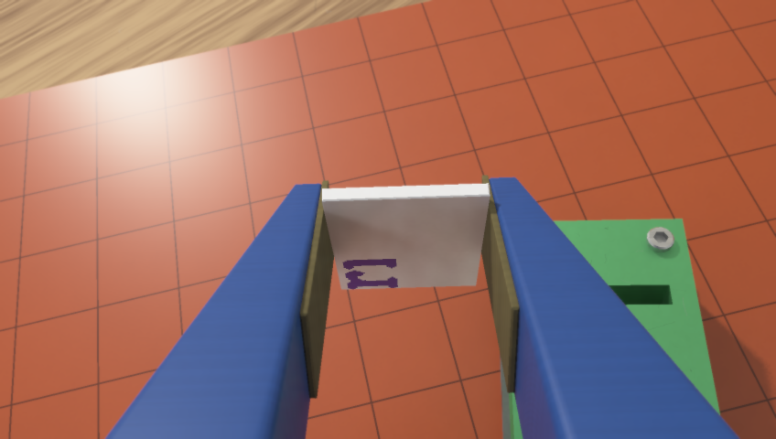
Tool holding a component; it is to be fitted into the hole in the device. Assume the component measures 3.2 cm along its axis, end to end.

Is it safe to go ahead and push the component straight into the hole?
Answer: Not yet. Swing the component's back end 4 degrees left and 4 degrees away from the camera, pivoting on its leading end. Turn it 3 degrees clockwise, as seen from its back end. Move the component 37 mm right and 12 mm away from the camera. Then push it straight in.
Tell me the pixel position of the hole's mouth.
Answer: [604, 295]
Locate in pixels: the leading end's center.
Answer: [408, 282]
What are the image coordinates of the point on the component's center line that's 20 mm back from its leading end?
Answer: [406, 230]
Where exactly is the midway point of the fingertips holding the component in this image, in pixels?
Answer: [406, 214]
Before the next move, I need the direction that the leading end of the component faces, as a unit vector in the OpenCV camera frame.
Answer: [0.03, 0.48, 0.88]
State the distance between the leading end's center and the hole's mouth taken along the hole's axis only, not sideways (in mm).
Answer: 21
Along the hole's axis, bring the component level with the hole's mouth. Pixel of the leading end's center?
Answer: [416, 331]
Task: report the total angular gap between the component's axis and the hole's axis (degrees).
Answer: 6
